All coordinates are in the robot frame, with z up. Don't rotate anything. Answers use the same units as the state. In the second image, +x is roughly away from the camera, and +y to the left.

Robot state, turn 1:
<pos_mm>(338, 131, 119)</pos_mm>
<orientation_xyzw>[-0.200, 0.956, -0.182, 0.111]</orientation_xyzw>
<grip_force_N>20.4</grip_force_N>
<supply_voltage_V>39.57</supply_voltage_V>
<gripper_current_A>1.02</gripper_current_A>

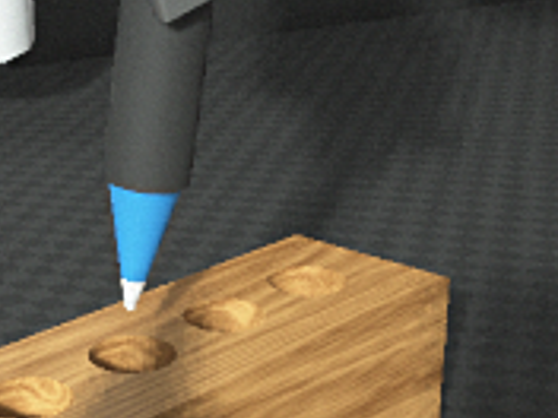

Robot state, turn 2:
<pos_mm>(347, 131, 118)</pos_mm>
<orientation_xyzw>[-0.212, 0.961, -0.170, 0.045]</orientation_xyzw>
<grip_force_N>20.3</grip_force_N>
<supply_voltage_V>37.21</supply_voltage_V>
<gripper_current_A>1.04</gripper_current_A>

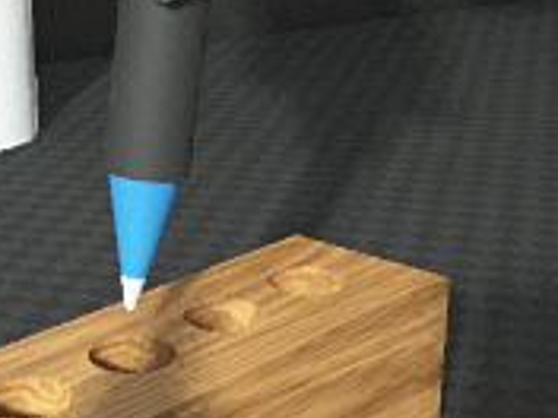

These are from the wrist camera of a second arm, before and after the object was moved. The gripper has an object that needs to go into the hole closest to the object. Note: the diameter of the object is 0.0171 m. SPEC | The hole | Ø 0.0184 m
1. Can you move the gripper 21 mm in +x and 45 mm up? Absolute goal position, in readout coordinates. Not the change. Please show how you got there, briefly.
Now at (347, 131, 118)
Move by (21, 0, 45)
x: 347 + 21 = 368
y: 131 + 0 = 131
z: 118 + 45 = 163
Final answer: (368, 131, 163)
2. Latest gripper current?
1.04 A
